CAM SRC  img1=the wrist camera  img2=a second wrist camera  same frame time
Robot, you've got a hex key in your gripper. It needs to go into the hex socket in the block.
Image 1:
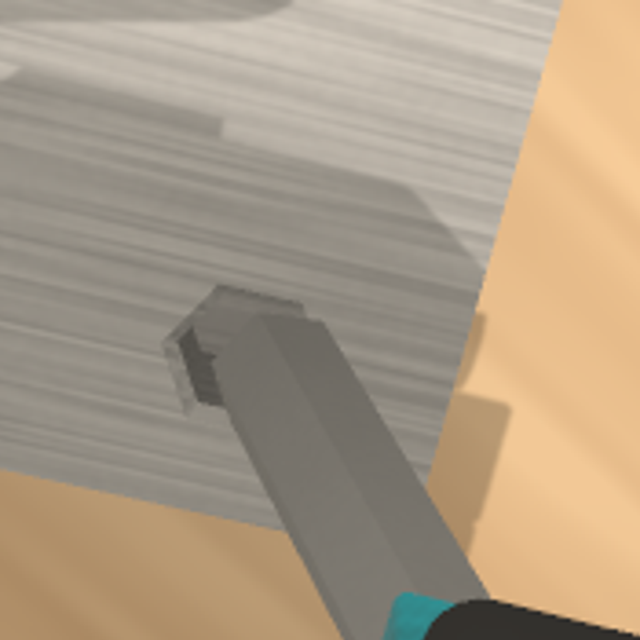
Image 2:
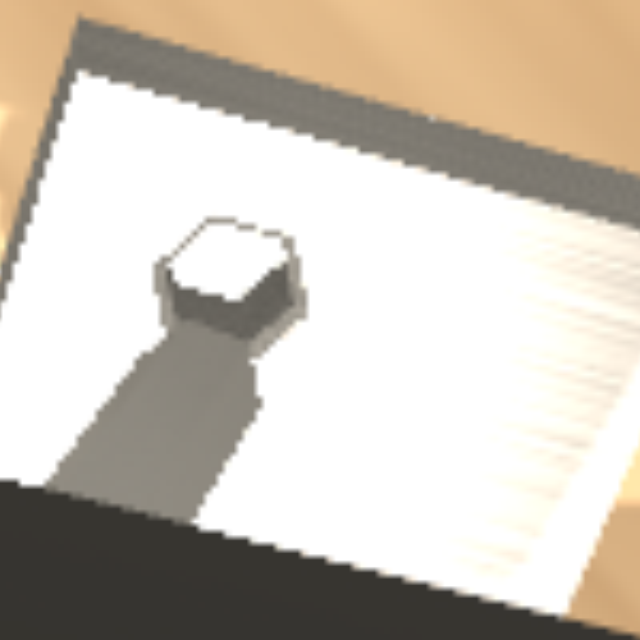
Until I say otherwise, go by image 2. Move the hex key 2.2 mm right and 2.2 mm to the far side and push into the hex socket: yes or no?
No. That move goes the wrong way. Tilt the hex key's rear end 12 degrees right and 6 degrees to the far side, pivoting on its leading end. Move the hex key 2.2 mm right and 2.2 mm to the near side. Then guide it straight in.
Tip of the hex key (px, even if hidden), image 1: (274, 368)
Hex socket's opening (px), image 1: (244, 361)
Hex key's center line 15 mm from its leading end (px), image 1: (342, 488)
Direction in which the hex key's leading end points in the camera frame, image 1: [-0.26, -0.54, 0.80]
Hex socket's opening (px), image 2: (230, 291)
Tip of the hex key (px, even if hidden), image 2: (199, 380)
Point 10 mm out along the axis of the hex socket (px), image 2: (237, 354)
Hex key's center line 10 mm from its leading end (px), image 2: (163, 435)
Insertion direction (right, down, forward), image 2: [0.10, -0.46, 0.88]
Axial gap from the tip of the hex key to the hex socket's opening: 7.7 mm
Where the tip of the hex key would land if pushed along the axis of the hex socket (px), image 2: (195, 332)
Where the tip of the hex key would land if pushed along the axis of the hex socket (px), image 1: (274, 319)
